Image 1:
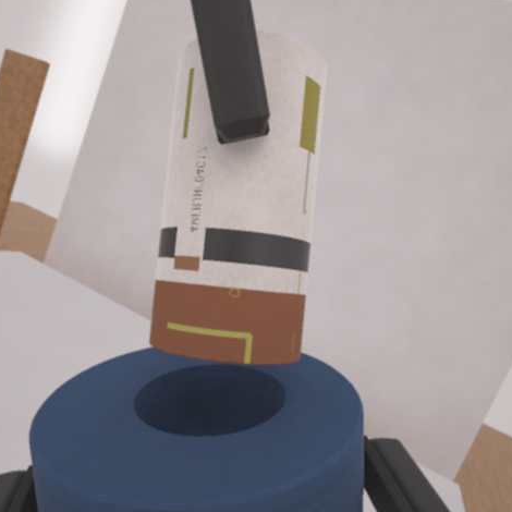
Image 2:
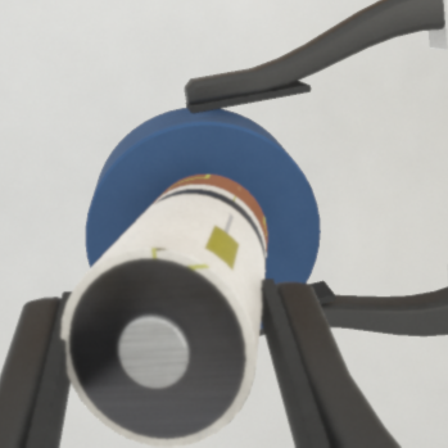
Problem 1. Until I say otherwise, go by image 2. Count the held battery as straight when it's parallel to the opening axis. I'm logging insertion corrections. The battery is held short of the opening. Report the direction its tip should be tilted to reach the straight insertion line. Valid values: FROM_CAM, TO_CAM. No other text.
TO_CAM

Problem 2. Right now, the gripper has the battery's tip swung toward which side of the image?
Right

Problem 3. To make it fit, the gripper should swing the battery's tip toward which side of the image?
Left

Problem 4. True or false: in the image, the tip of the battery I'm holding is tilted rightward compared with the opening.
True

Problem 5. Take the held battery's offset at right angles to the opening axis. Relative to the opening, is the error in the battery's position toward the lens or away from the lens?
Toward the lens

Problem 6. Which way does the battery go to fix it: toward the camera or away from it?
Away from the camera, 3 mm.
